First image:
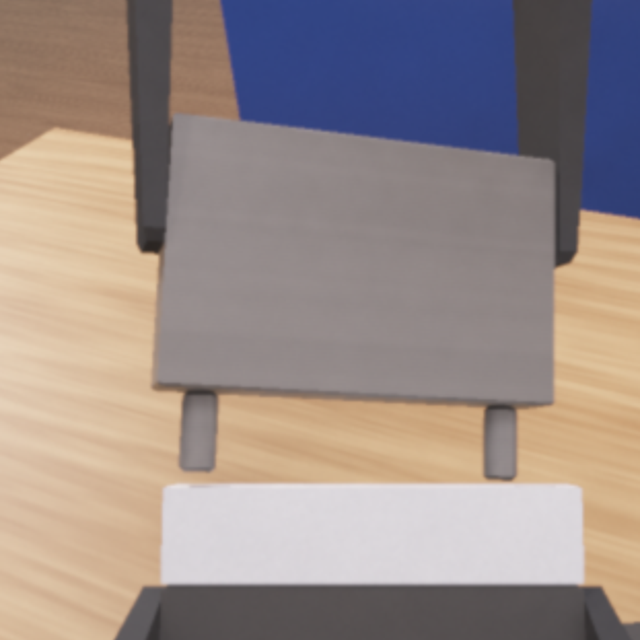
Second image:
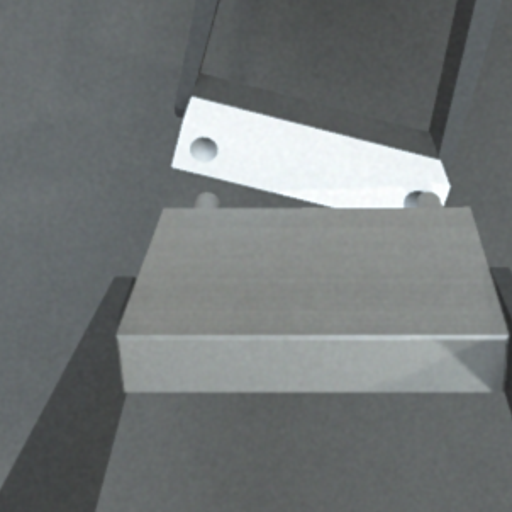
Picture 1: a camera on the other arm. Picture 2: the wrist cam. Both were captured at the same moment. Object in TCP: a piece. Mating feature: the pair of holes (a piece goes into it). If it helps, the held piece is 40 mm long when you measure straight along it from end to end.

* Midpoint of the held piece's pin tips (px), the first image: [354, 476]
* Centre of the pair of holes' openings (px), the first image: [372, 486]
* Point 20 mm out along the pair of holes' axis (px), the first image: [372, 312]
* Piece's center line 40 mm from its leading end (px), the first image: [364, 150]
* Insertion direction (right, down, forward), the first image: [0.00, 0.99, -0.12]
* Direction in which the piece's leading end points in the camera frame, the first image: [-0.03, 0.99, -0.16]
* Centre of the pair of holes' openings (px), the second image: [311, 176]
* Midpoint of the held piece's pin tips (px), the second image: [317, 201]
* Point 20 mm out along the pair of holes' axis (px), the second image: [313, 238]
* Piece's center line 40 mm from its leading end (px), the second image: [311, 363]
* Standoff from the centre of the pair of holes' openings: 1 mm
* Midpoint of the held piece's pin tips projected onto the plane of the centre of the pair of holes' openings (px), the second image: [317, 198]
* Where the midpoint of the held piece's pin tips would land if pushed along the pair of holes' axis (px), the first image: [354, 484]

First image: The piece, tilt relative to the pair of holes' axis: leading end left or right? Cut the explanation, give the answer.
Left

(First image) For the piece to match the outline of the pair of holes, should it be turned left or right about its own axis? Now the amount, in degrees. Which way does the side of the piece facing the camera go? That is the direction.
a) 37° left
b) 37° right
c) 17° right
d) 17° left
d

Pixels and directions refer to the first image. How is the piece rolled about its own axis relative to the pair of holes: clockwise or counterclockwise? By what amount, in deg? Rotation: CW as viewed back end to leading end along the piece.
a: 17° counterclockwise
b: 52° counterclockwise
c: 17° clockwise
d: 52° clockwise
a

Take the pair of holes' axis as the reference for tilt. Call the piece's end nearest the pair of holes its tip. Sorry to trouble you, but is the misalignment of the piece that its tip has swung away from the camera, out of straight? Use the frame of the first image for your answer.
No

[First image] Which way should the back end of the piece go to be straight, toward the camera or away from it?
Toward the camera, by 2°.

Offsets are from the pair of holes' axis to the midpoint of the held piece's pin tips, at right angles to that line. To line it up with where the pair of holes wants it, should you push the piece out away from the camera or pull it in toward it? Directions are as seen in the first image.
Pull in
